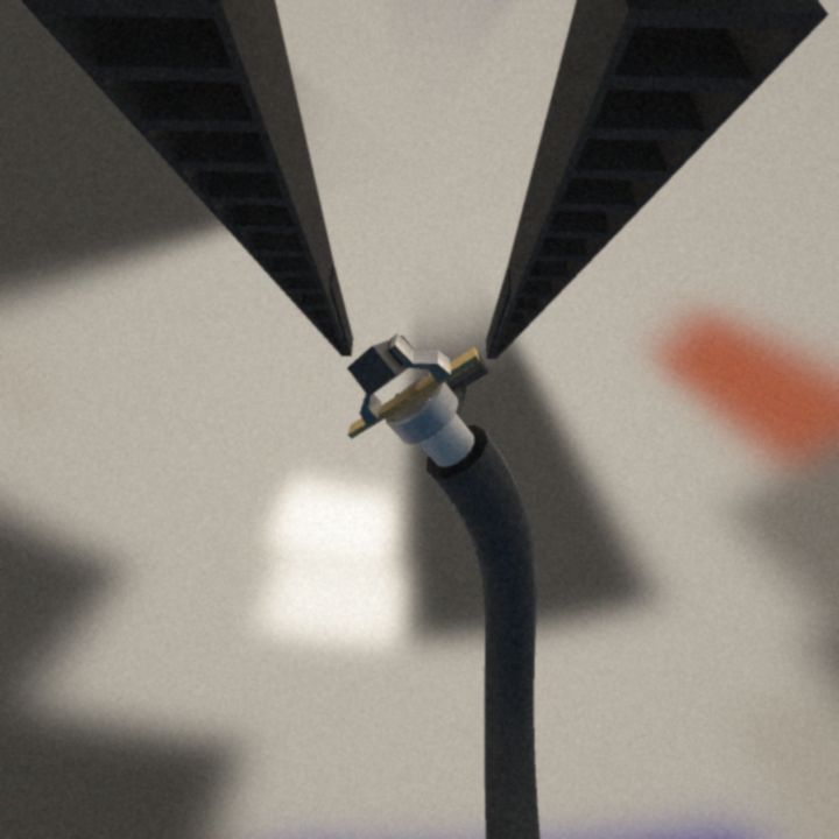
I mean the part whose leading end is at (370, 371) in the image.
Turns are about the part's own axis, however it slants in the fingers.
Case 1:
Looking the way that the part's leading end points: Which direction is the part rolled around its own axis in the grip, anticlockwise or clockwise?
Clockwise

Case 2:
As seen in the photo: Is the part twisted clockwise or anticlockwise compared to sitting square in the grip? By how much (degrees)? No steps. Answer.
6° anticlockwise
